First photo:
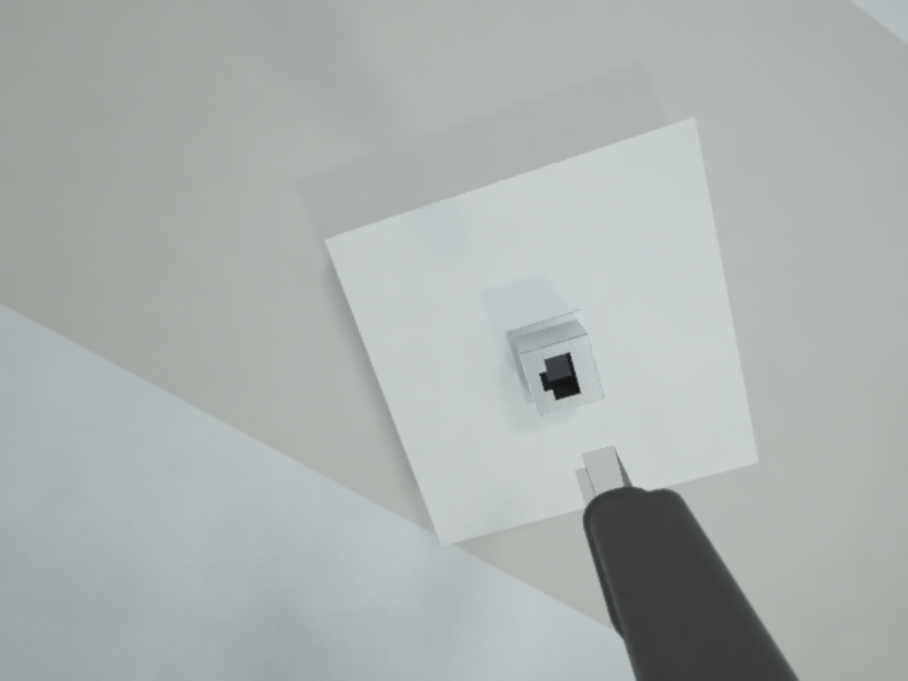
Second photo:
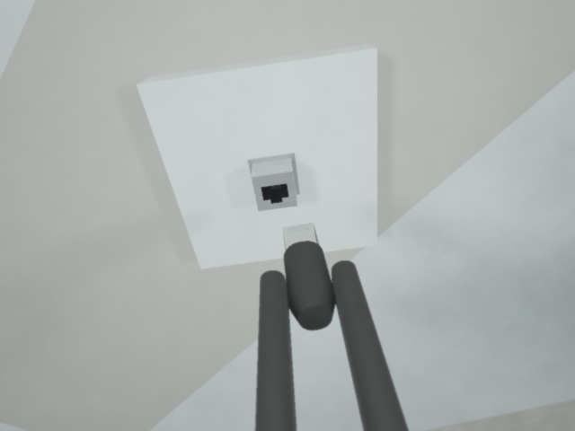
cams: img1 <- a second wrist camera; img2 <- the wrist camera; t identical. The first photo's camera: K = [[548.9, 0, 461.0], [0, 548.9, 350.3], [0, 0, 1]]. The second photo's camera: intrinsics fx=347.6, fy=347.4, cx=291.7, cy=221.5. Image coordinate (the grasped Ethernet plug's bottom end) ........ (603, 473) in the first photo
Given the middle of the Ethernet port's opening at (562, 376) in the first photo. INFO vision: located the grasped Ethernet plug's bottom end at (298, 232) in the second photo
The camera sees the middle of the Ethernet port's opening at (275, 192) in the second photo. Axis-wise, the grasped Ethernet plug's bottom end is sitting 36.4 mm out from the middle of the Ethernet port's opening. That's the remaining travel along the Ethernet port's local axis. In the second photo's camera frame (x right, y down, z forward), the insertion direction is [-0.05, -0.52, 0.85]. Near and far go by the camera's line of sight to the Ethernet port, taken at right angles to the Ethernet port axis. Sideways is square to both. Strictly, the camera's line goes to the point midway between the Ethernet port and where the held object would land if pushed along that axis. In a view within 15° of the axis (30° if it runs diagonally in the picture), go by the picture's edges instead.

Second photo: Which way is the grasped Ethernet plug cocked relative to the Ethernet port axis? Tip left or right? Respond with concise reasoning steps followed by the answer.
Tip at (298, 232)
30 mm back along its center line: (309, 287)
If it were straight, that would be at (305, 286)
The difference has a component of 3.7 px right
At about 3.33 px/mm, that's 3.7 / 3.33 = 1.1 mm
Its back end leans asin(1.1 / 30) = 2° that way, so its tip points left
=> Left
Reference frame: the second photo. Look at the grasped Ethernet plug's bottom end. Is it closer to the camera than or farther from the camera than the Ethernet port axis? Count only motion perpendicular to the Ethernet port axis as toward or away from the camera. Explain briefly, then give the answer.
The second photo: tip at (298, 232), Ethernet port at (275, 192)
The first photo: tip at (603, 473), Ethernet port at (562, 376)
Let g be the gap along the axis, d the offset away from the second photo's camera, and s the offset to the right in the second photo
s ≈ 8.6 mm
In the second photo it looks 15.0 mm out along the axis: 0.45 g + 0.89 d - 0.05 s = 15.0
In the first photo it looks -1.0 mm across the axis (right is positive): -0.97 d - 0.23 s = -1.0
Solving: g = 36.3 mm, d = -1.0 mm
=> Closer
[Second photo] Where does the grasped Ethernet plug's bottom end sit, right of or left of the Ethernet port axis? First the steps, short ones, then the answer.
Tip at (298, 232), Ethernet port at (275, 192)
Gap along the axis ≈ 36.4 mm
Pushed straight in, it lands at (293, 188)
Its miss has a component of 18.7 px right
Scale that way ≈ 2.16 px/mm
Offset = 18.7 / 2.16 = 8.7 mm
=> Right
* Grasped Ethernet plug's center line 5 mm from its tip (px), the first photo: (609, 486)
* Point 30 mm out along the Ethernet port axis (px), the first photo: (585, 423)
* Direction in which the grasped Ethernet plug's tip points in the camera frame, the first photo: [0.03, -0.32, 0.95]
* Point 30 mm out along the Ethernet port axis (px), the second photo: (275, 226)
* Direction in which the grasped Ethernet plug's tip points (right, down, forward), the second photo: [-0.09, -0.54, 0.84]
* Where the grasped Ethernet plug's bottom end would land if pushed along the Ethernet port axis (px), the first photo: (572, 405)
